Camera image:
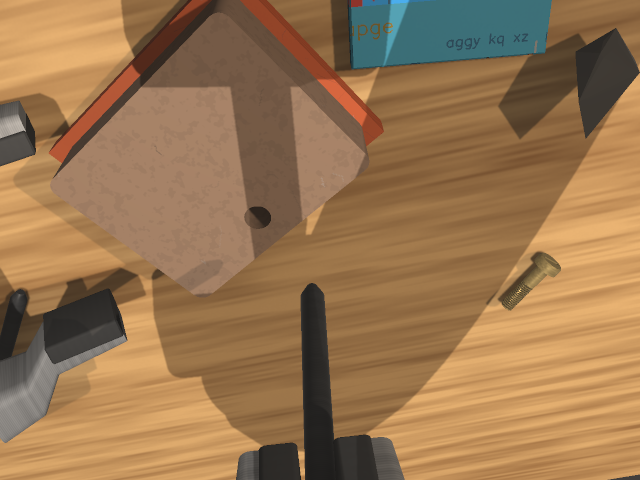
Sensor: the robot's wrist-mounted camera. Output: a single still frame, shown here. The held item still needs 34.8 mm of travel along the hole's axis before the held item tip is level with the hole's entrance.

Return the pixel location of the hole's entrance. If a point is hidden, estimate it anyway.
x=257, y=217
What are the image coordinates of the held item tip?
x=311, y=287
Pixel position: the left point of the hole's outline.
x=244, y=217
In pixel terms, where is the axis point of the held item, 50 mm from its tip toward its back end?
x=320, y=464
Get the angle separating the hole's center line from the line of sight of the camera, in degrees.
33 deg
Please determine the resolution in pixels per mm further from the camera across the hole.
2.9
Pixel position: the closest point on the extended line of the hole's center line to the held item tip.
x=252, y=292
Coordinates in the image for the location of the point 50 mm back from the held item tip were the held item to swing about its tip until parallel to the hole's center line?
x=319, y=454
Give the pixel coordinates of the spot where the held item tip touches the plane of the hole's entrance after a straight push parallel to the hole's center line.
x=308, y=213
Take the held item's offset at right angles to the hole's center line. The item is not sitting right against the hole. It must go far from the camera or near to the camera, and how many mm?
Far from the camera, by 1.8 mm.
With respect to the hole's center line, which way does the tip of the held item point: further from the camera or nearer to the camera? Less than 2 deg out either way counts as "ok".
nearer
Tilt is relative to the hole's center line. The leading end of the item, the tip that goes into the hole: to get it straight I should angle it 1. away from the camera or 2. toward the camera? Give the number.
1
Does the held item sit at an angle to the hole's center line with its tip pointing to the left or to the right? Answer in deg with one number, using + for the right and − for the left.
0
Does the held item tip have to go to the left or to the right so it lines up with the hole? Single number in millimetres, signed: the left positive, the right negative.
+15.0
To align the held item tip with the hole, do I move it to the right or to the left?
left
